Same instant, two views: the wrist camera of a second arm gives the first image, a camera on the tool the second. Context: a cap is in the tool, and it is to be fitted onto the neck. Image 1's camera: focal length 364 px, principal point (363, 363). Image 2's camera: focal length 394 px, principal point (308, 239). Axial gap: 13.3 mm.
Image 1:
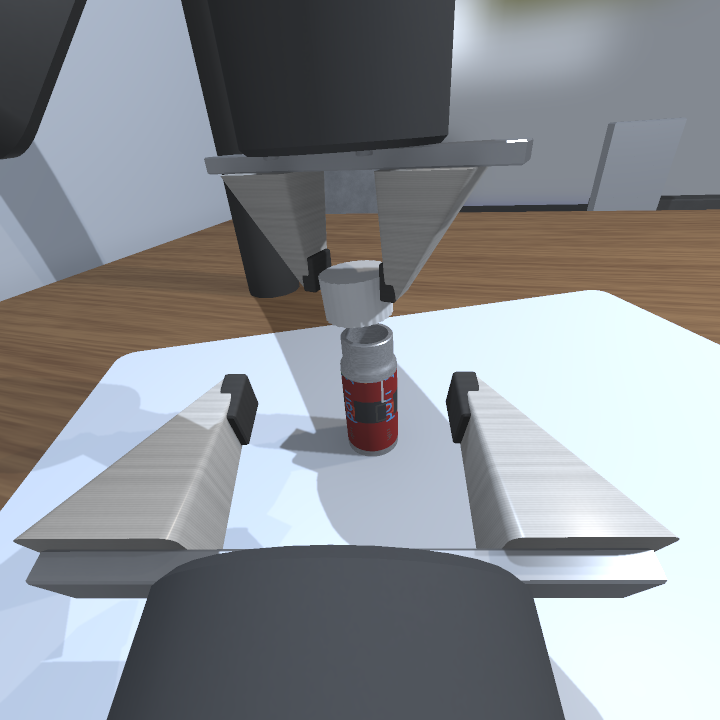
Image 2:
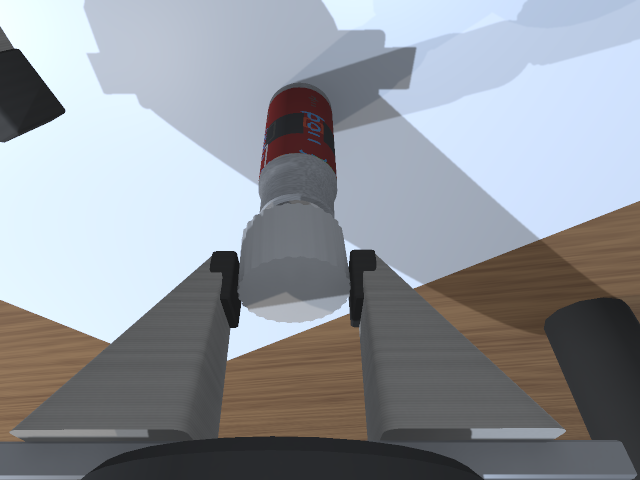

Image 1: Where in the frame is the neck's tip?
(366, 333)
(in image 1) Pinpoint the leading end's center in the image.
(359, 312)
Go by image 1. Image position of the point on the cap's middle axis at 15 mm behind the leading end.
(354, 279)
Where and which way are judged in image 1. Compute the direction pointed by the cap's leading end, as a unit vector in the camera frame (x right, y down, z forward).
[0.12, 0.84, 0.52]
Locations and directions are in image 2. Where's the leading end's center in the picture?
(292, 240)
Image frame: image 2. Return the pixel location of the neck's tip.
(296, 223)
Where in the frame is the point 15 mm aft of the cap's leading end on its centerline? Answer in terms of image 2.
(294, 282)
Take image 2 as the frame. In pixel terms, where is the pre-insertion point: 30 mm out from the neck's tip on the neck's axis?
(294, 302)
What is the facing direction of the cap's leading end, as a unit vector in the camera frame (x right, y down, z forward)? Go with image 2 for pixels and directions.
[-0.05, -0.73, 0.68]
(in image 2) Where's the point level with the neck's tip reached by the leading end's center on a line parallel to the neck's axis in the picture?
(294, 208)
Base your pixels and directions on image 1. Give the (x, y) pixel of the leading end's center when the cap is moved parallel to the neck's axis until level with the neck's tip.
(361, 339)
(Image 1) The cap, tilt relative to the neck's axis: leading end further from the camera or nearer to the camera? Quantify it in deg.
0°
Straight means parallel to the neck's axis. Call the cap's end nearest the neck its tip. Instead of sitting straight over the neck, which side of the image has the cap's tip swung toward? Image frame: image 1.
Right
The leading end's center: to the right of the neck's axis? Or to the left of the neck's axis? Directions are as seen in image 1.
left
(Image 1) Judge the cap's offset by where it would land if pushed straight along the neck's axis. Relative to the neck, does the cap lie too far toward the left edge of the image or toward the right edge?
It lies too far toward the left edge.
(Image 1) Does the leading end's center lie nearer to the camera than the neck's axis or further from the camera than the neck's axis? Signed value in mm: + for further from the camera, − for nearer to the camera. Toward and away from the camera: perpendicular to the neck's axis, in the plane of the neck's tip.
-5.9
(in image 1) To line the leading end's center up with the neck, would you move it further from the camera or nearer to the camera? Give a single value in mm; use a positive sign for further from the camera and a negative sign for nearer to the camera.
5.9
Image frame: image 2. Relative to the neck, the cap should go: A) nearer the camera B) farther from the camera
B
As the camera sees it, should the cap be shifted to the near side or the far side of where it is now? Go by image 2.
the far side
